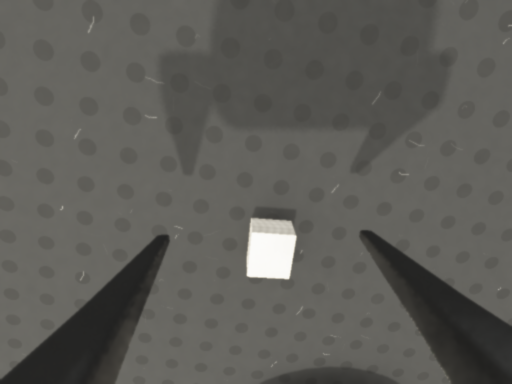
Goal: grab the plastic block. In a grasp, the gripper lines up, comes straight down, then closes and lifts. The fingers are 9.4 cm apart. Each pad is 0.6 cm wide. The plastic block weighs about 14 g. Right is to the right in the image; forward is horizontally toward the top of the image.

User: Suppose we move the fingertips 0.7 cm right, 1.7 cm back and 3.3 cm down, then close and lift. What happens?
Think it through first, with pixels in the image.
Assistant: Open fingertips: (196, 234) and (348, 231)
Their height above the table: 1.2 cm
Way in: clear.
The fingers overlap it by 0.8 cm from their tips.
Width at the pads: 2.6 cm
Once gripped, the pads press on it head-on.
Weight: about 14 g
Center of mass: (269, 247), 1.3 cm horizontally from the middle of where it's gripped
The pads can hold that.
Answer: It's held firmly, and lifts cleanly.
